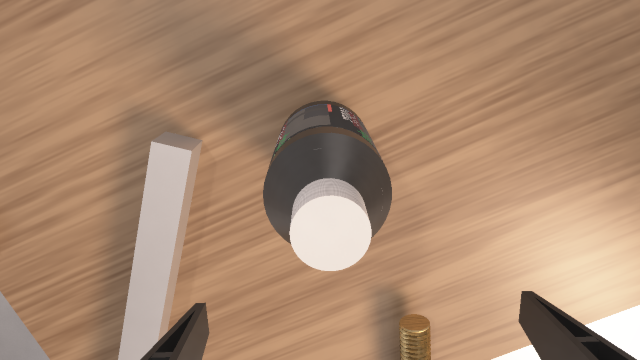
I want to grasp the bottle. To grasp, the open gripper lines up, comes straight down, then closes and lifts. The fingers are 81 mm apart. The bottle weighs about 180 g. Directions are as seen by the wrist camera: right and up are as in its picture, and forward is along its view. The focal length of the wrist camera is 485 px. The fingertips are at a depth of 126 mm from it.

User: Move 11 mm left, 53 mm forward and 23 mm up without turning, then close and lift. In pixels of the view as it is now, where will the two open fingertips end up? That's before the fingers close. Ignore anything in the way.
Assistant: [211, 214] and [431, 206]

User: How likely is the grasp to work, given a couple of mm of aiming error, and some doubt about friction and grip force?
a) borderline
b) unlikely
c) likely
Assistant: c
